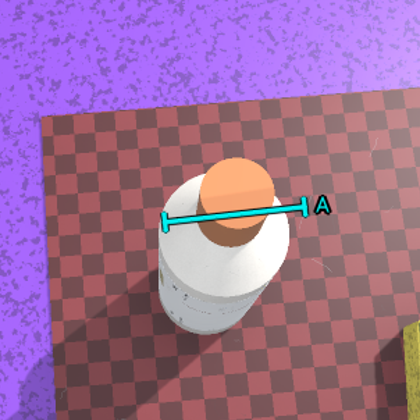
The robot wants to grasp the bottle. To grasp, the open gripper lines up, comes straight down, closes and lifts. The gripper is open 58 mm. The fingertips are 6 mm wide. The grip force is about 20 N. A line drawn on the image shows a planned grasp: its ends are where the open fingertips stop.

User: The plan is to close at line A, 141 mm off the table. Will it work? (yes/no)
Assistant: yes
